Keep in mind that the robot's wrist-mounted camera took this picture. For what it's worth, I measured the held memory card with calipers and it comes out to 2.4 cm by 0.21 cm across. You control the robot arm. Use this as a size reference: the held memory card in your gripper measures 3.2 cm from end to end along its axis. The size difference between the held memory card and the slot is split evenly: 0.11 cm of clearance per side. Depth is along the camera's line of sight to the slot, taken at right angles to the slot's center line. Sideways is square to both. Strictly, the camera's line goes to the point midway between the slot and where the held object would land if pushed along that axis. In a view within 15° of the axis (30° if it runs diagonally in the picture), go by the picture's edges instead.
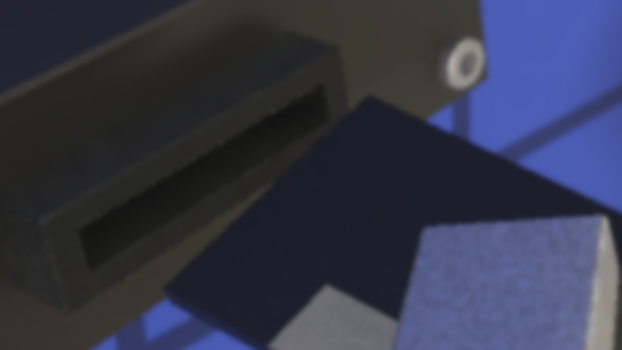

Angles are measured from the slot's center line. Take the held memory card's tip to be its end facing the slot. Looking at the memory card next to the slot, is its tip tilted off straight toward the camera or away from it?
Its tip is tilted off toward the camera.
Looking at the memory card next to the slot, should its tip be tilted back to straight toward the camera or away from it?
Its tip should be tilted back away from the camera.
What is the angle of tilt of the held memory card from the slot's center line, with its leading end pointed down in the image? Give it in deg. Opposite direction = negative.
-4.1
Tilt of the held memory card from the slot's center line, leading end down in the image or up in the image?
up
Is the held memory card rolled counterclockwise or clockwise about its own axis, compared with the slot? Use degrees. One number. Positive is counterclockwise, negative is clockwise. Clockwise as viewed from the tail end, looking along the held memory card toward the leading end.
13.6
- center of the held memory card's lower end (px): [273, 191]
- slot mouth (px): [217, 170]
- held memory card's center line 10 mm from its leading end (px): [366, 238]
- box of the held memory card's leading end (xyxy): [160, 93, 371, 302]
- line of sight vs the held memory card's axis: 55.2°
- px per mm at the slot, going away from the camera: 8.4
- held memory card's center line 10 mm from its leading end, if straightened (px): [363, 227]
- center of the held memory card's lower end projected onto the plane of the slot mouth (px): [216, 168]
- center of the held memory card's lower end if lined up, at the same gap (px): [274, 194]
